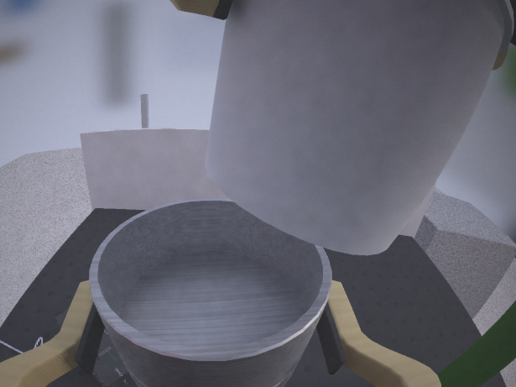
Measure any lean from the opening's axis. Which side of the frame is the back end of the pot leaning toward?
Right
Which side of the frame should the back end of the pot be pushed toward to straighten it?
Left
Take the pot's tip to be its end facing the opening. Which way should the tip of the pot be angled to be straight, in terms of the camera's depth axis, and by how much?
Toward the camera, 2°
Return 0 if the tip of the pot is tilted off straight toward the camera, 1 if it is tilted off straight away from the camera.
1
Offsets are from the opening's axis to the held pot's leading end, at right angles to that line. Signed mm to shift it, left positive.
19.6 mm
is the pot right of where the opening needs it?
yes
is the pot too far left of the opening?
no
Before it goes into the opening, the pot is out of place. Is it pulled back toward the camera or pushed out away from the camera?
Pushed out
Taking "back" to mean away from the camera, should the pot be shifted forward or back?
forward
